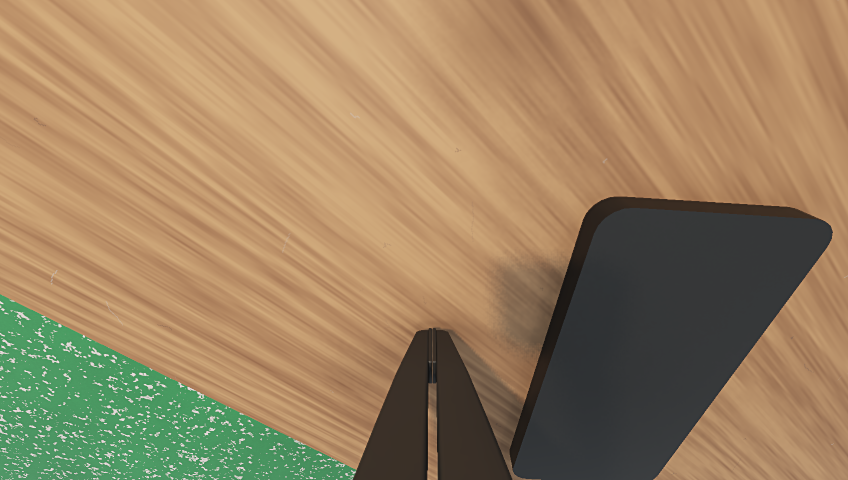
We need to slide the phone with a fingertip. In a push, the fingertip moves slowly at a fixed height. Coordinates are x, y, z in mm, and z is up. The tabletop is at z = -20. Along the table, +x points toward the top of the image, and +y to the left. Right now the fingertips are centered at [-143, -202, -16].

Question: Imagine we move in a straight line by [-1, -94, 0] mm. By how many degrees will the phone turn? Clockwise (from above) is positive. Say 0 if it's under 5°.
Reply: 35

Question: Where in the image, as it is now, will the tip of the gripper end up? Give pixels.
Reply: [698, 343]

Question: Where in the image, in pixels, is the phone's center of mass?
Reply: [627, 374]

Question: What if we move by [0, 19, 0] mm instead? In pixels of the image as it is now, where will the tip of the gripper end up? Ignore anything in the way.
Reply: [377, 337]
